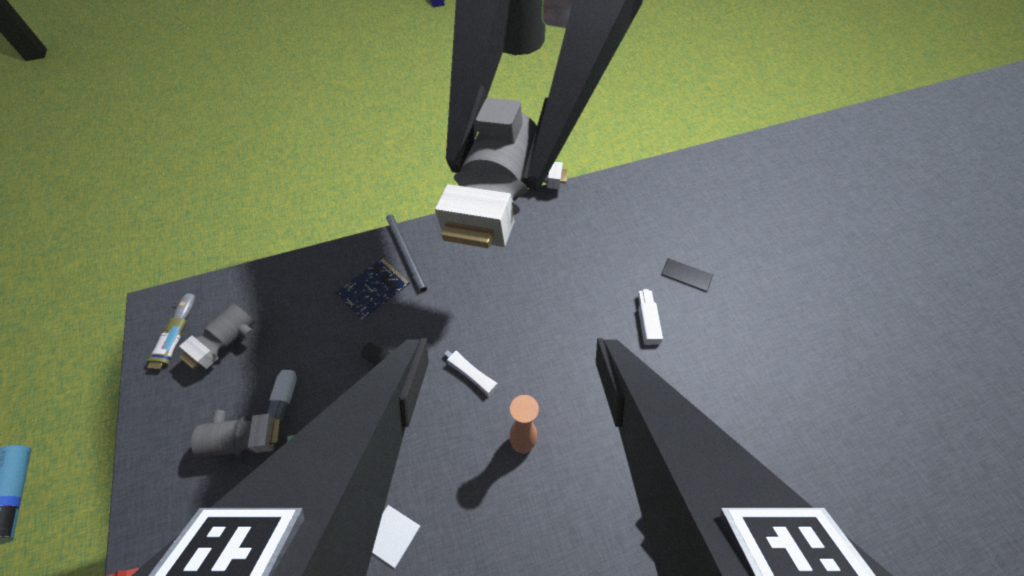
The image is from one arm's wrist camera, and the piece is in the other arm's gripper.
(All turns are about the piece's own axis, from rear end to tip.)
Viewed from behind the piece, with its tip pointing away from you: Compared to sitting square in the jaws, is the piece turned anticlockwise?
No

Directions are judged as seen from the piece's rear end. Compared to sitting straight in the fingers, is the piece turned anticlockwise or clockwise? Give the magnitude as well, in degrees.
5° clockwise

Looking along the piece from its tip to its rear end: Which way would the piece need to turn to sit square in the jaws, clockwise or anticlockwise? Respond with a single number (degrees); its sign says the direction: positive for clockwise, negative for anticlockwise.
+5
